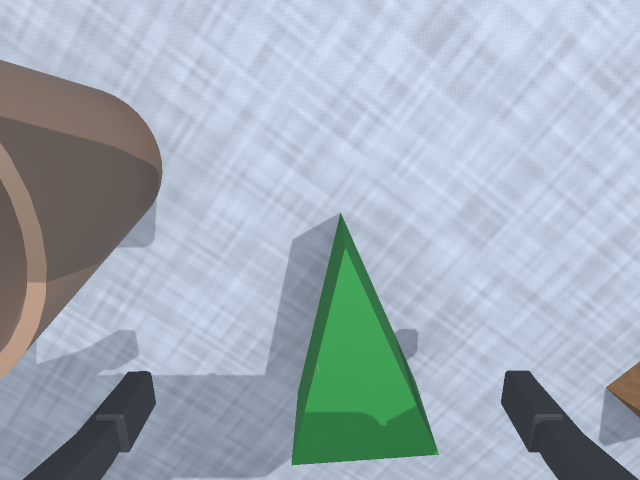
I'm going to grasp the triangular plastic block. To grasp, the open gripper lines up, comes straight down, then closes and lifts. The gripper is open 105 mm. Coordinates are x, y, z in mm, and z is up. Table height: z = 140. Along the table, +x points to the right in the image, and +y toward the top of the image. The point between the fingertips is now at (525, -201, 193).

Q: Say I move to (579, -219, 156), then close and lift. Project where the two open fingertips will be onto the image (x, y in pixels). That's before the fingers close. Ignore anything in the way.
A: (330, 365) and (595, 365)

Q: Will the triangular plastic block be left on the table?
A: Yes

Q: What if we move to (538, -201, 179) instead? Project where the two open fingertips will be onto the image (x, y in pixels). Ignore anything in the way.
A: (209, 359) and (523, 358)

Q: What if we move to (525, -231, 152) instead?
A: (201, 382) and (452, 382)
